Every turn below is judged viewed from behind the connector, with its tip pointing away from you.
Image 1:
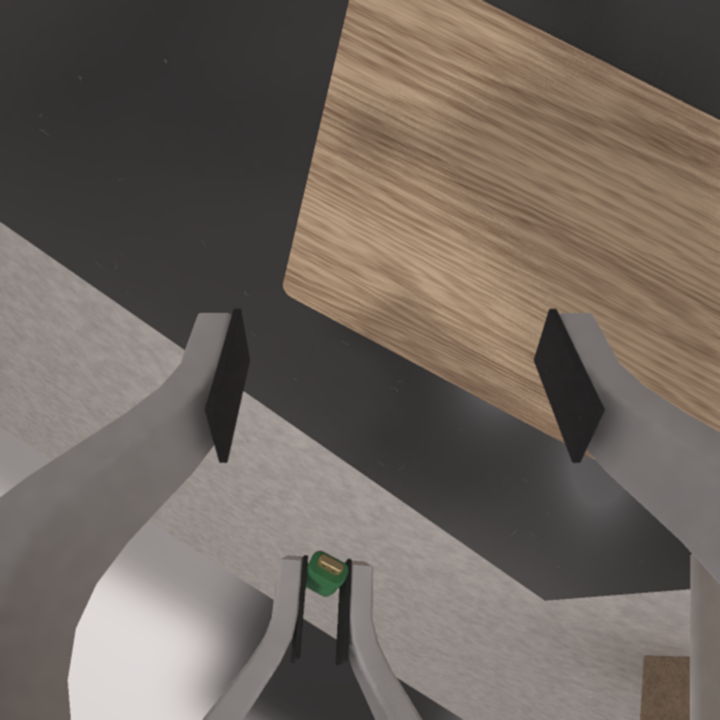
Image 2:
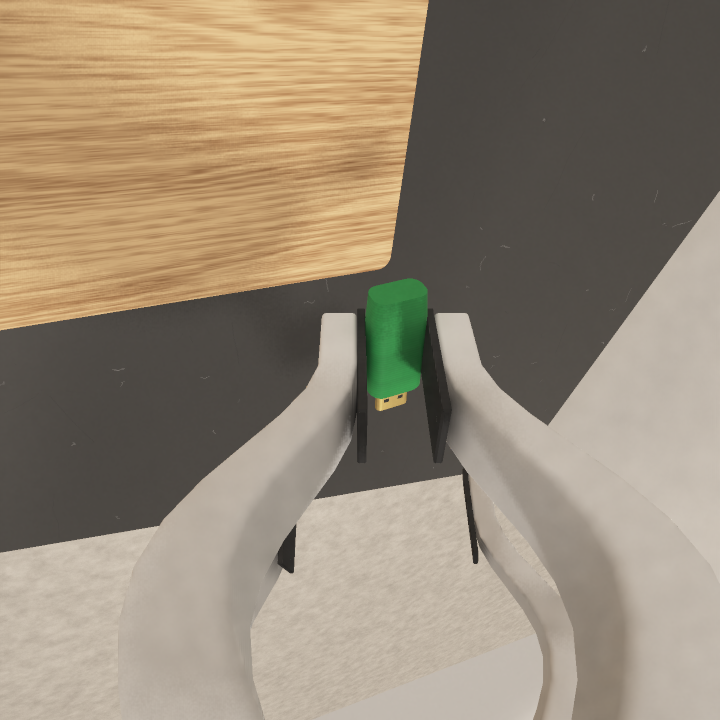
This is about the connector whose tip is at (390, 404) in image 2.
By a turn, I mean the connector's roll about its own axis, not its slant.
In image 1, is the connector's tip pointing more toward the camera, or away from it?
Toward

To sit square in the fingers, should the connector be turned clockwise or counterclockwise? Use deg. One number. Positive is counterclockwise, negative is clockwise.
-22
